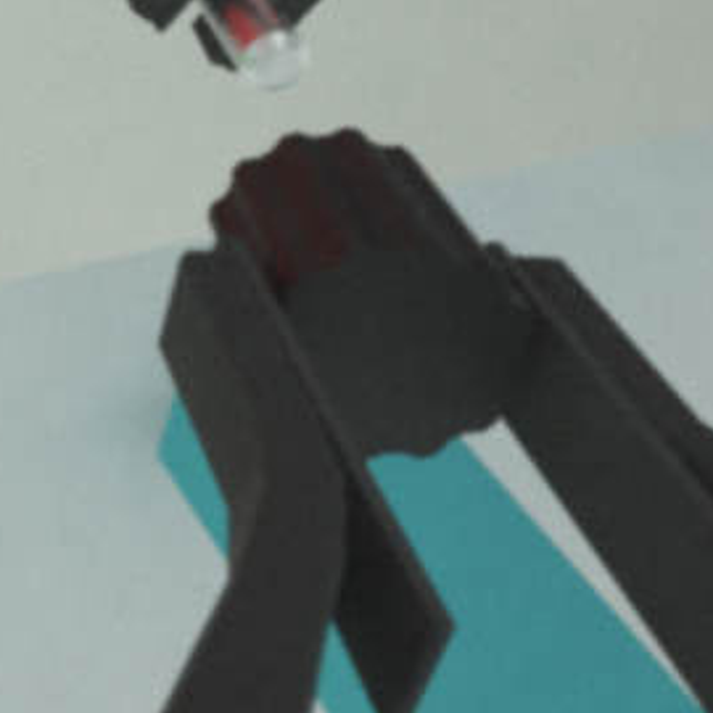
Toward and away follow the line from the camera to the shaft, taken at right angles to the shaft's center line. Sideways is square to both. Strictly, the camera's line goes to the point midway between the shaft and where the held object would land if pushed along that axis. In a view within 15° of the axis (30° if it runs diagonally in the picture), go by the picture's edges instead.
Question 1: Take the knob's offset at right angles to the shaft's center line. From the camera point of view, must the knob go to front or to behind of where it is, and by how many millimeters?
To front, 1.7 mm
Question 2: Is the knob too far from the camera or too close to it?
Too far from the camera, by 1.7 mm.
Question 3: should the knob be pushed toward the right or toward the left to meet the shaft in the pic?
toward the right
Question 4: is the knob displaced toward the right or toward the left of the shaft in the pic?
toward the left
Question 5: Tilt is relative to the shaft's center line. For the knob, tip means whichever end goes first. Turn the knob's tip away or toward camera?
toward
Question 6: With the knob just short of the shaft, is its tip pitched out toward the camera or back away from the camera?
Back away from the camera
